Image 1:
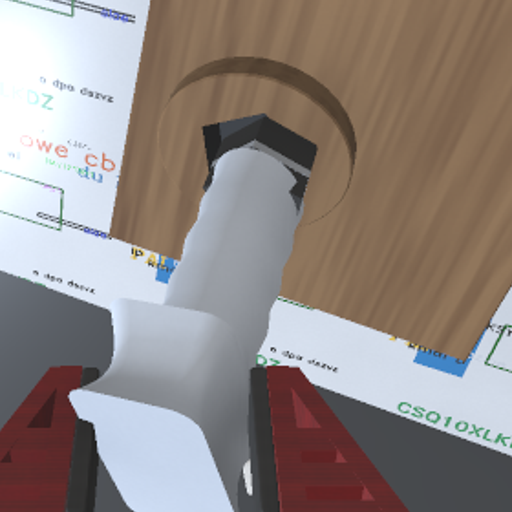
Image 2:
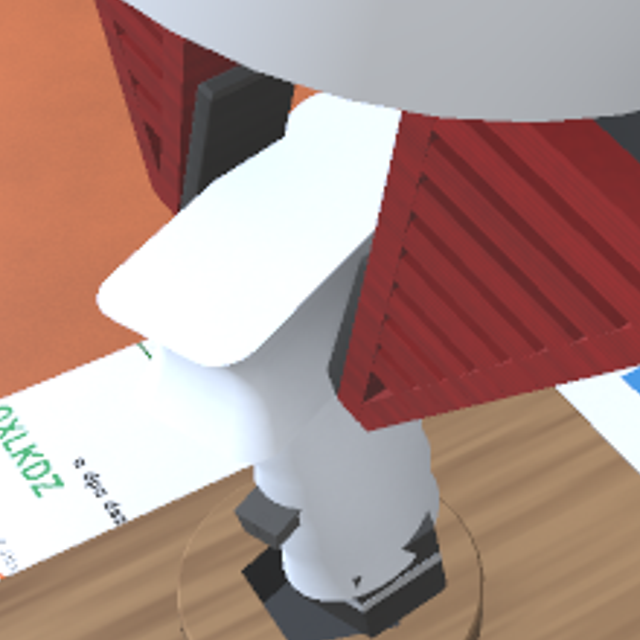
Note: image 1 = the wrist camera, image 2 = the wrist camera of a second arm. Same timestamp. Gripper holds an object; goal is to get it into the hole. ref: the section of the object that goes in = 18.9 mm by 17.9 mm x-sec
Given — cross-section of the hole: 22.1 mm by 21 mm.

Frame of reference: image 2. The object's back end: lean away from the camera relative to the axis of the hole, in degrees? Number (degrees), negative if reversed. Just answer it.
-3

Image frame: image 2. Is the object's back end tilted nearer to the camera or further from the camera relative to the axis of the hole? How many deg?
nearer, 3 degrees

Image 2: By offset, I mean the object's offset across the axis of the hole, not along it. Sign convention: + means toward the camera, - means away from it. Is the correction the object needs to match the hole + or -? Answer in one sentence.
The correction is -.

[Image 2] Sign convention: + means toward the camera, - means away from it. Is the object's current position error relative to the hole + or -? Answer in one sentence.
The error is +.

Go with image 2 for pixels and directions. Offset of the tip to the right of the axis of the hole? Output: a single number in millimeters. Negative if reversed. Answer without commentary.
5.7

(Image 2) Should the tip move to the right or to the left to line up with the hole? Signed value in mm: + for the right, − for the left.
-5.7

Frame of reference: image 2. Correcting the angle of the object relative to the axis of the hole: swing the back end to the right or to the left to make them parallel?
right

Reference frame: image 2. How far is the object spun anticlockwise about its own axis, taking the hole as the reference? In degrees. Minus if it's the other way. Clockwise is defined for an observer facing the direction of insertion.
21

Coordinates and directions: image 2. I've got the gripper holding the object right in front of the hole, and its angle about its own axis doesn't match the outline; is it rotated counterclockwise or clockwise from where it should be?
It's rotated 21° counterclockwise from where it should be.
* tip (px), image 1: (272, 151)
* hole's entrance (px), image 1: (251, 157)
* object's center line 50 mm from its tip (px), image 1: (189, 388)
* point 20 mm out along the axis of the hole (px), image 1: (227, 227)
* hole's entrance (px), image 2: (330, 576)
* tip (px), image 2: (374, 574)
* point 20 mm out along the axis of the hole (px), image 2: (325, 474)
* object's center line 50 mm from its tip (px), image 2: (303, 304)
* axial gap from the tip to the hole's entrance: 1.5 mm
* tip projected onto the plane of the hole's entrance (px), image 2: (374, 581)
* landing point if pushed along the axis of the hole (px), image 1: (274, 146)

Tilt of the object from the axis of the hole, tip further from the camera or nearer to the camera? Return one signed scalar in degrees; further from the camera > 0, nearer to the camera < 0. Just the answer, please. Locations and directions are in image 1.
-8

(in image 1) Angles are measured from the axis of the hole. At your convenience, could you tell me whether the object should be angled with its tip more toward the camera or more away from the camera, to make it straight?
Away

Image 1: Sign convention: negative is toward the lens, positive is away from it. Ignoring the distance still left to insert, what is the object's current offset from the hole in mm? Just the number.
-4.5

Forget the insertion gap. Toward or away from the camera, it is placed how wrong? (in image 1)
Too much toward the camera
